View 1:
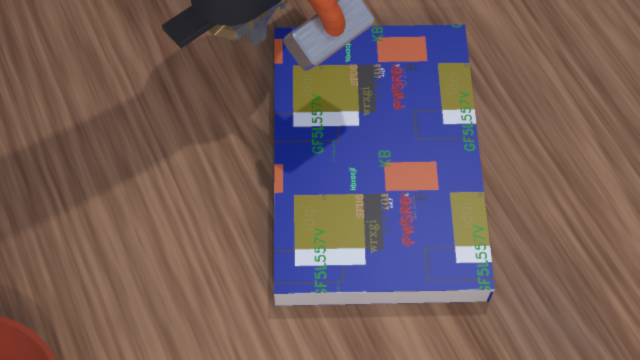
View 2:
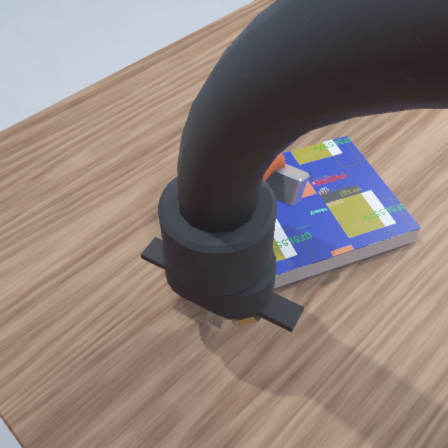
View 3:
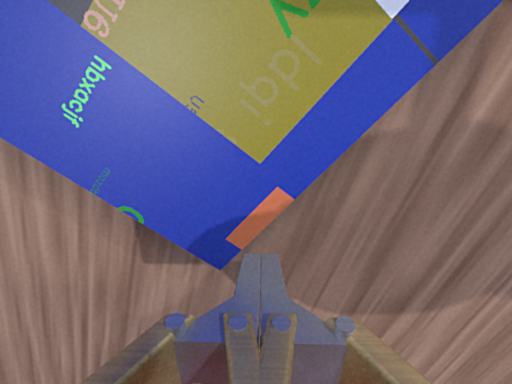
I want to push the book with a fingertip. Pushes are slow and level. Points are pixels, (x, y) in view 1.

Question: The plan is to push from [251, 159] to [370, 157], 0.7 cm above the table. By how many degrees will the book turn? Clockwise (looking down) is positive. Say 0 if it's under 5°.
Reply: 0
